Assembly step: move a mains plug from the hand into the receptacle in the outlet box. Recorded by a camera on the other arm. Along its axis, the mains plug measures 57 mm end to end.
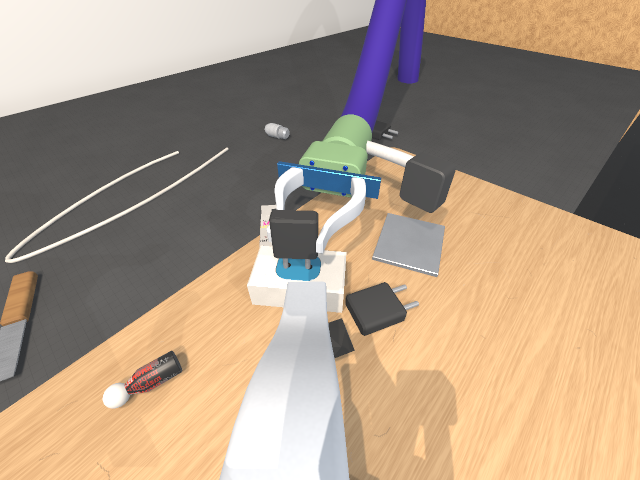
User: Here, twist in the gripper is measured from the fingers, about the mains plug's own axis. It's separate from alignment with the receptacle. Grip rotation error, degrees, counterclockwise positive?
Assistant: +15°
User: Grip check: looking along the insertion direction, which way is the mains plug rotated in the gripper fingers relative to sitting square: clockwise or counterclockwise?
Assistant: Counterclockwise
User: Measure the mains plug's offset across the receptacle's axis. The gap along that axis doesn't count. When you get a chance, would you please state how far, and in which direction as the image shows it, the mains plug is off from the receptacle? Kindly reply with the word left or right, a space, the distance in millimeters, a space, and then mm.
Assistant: left 1.6 mm
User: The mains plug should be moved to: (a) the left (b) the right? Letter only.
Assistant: b
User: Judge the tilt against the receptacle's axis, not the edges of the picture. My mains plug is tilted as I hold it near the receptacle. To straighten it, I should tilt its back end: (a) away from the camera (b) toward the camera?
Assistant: b
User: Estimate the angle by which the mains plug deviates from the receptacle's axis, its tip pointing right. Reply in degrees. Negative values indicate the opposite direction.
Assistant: -1
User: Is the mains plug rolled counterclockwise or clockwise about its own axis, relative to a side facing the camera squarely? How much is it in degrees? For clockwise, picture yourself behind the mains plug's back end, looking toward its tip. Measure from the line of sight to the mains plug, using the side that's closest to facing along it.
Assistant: 7 degrees clockwise
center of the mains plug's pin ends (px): (296, 267)
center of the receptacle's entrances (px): (298, 265)
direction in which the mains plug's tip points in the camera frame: [-0.01, 0.74, 0.67]
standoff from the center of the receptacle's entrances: 0.4 mm
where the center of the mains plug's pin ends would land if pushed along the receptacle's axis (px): (296, 267)
